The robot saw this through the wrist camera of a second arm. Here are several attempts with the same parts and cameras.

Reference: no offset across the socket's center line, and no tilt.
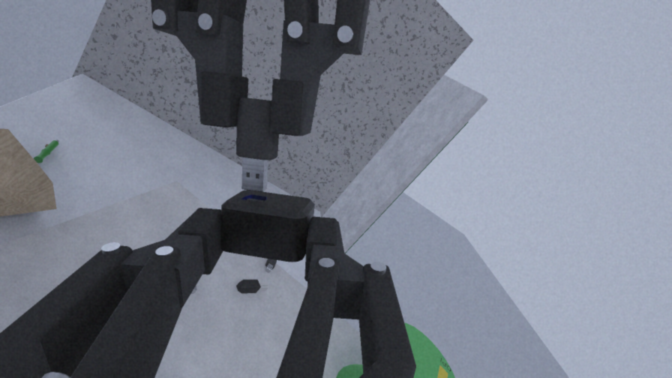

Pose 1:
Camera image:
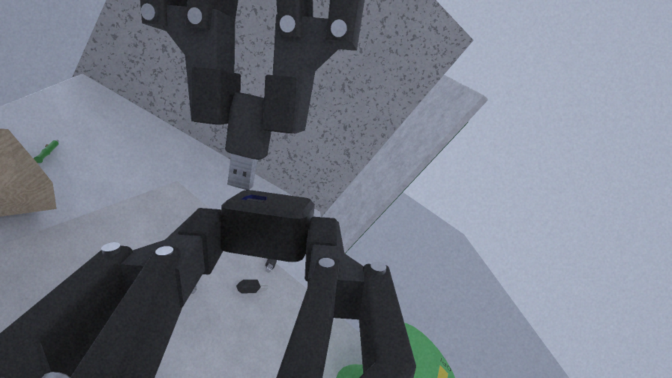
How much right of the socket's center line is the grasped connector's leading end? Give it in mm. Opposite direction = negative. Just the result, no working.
-5.0

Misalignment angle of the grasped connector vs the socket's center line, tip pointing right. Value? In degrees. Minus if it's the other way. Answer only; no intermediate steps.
-6

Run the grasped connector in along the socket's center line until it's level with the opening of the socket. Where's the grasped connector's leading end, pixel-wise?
(241, 198)

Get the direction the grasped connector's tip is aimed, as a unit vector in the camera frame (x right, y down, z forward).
[-0.22, 0.93, 0.30]

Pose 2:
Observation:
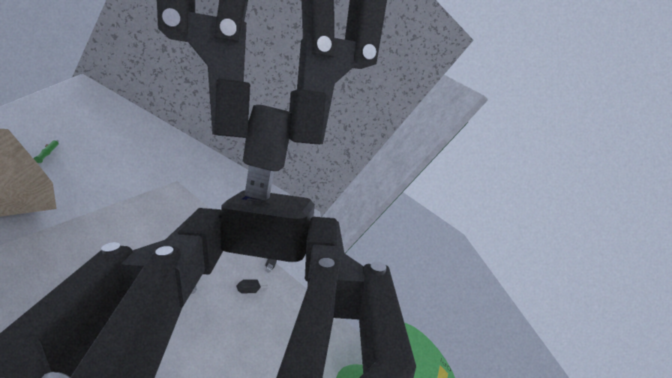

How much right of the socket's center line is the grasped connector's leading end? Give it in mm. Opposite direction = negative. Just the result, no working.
1.1

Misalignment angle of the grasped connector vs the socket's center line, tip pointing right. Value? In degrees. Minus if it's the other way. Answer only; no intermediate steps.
-6

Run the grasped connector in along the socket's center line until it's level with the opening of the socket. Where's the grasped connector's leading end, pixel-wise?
(258, 199)

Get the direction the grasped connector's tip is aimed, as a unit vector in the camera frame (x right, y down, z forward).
[-0.22, 0.92, 0.31]

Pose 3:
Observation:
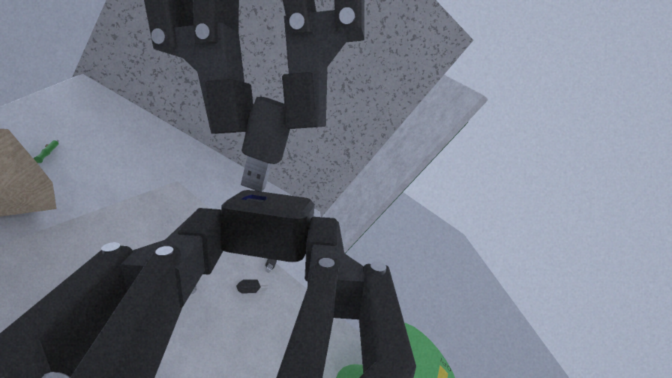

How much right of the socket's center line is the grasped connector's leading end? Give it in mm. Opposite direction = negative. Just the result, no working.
-0.6

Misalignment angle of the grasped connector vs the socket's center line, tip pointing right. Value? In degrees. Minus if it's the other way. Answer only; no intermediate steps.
-11

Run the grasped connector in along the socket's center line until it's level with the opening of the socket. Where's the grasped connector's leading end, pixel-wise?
(253, 197)

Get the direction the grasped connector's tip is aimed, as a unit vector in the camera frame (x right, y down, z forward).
[-0.31, 0.89, 0.34]

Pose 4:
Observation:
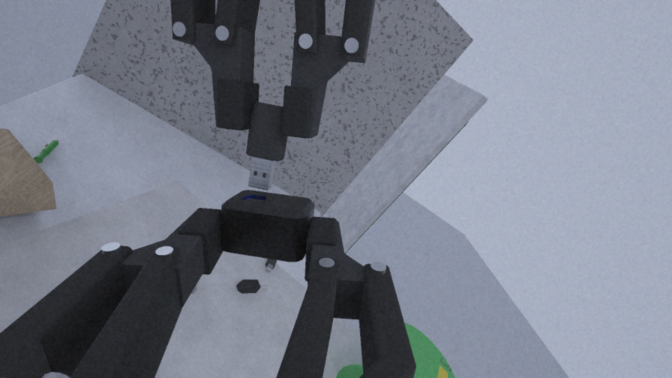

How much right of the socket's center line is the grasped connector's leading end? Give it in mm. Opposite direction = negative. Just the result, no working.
1.9

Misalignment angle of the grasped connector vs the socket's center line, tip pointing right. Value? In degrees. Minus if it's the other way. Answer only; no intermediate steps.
-5

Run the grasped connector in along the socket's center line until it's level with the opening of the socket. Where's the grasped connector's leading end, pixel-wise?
(260, 192)

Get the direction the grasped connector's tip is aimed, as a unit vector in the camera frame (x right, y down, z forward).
[-0.19, 0.96, 0.22]

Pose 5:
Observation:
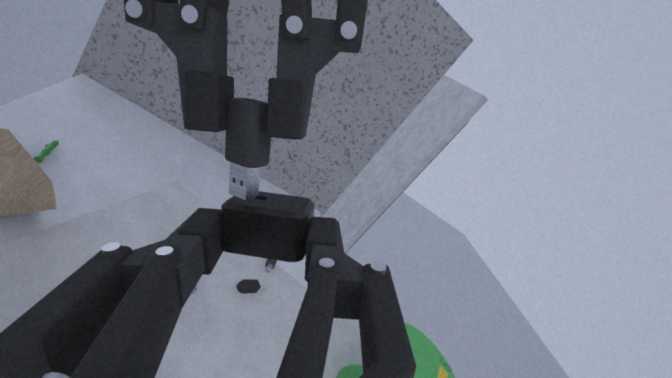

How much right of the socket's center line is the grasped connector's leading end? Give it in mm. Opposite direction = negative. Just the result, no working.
-3.7

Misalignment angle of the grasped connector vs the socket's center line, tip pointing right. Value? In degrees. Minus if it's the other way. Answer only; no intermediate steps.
-1

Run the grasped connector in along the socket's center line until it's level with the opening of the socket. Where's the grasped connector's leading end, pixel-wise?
(244, 204)

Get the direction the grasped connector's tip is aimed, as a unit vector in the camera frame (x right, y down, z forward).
[-0.15, 0.93, 0.33]

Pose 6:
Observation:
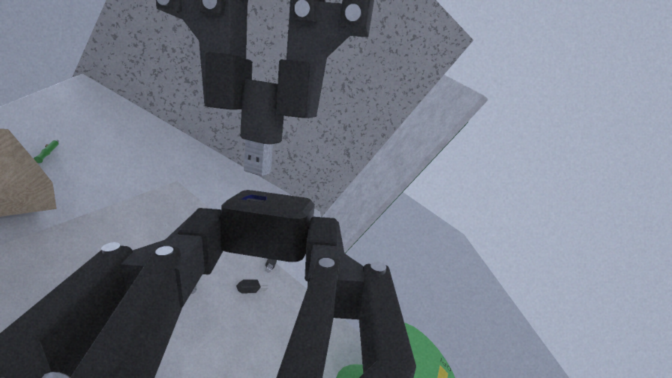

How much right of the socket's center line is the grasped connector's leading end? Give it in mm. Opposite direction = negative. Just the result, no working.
0.8

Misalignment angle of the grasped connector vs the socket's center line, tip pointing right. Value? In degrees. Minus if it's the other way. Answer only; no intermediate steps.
-1

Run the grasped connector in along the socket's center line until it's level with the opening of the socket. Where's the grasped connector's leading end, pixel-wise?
(257, 197)

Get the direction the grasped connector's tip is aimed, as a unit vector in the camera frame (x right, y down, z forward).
[-0.14, 0.94, 0.31]

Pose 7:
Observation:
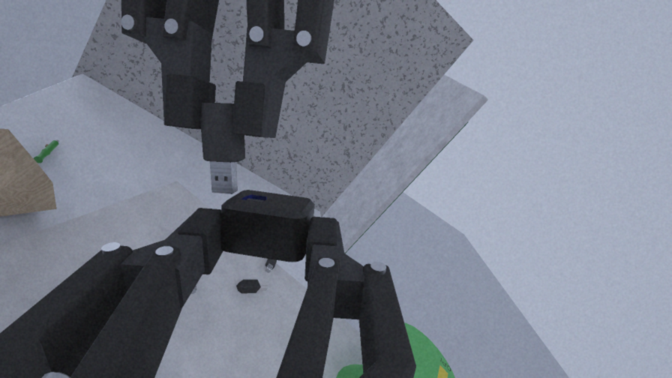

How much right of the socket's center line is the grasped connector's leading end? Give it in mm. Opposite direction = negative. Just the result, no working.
-10.5

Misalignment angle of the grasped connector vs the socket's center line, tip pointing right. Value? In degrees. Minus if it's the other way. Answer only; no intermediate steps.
4

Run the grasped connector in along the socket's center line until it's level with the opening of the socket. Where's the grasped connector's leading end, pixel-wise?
(226, 194)

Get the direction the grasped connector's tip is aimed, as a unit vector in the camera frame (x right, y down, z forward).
[-0.03, 0.96, 0.26]
